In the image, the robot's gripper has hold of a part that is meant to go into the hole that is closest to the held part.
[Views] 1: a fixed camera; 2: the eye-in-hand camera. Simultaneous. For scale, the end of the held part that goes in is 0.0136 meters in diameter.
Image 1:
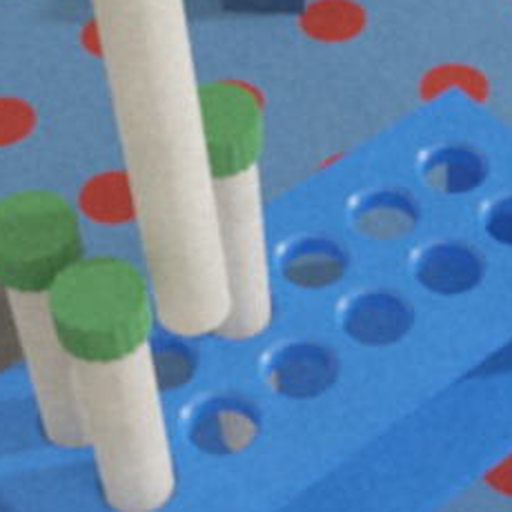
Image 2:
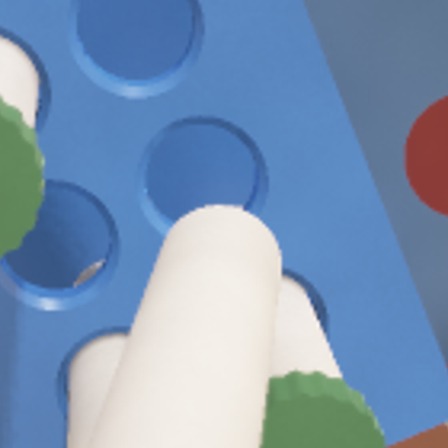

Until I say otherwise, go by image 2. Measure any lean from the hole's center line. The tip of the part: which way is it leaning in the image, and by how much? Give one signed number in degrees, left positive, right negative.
-7°

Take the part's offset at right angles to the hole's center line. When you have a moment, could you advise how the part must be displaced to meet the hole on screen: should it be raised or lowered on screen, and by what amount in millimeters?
Raised, 2.0 mm

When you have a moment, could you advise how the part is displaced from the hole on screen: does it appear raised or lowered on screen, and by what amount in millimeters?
Lowered, 2.0 mm

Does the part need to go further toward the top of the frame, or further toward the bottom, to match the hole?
Further toward the top
